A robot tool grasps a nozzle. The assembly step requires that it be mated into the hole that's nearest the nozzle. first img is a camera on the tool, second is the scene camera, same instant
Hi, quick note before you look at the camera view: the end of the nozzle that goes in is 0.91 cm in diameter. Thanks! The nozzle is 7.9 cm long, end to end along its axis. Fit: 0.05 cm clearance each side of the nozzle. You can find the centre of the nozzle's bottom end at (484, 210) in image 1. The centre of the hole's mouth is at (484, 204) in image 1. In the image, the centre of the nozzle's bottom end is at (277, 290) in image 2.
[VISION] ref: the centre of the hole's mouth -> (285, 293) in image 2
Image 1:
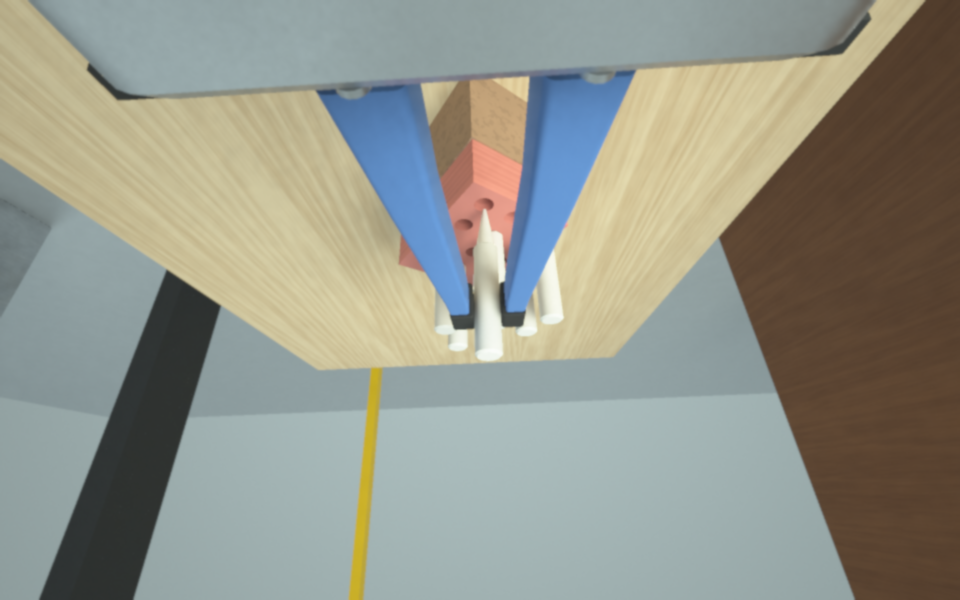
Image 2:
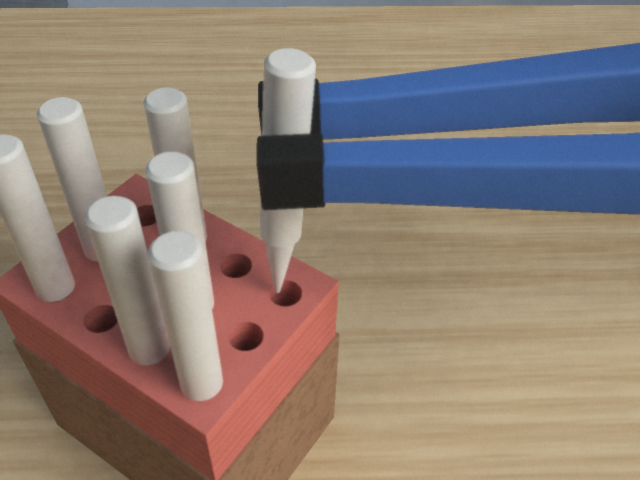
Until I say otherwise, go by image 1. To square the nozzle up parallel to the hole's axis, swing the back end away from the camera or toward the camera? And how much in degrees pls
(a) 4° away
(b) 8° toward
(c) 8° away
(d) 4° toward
a
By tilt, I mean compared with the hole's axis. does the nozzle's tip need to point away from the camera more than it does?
no
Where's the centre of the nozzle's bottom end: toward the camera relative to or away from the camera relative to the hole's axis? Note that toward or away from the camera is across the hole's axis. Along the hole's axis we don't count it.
away
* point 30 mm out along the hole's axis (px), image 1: (486, 255)
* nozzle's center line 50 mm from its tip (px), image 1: (486, 294)
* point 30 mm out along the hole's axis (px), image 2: (283, 224)
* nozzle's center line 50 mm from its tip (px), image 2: (284, 162)
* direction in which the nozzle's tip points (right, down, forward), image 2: [-0.08, 0.69, 0.72]
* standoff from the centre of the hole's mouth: 1.4 mm
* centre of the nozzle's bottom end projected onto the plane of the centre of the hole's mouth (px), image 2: (277, 293)
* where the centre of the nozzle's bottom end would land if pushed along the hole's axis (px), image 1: (484, 208)
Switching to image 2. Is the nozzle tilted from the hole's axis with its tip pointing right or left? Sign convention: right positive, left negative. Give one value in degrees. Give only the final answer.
-4
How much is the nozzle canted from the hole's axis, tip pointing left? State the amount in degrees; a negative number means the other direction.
4
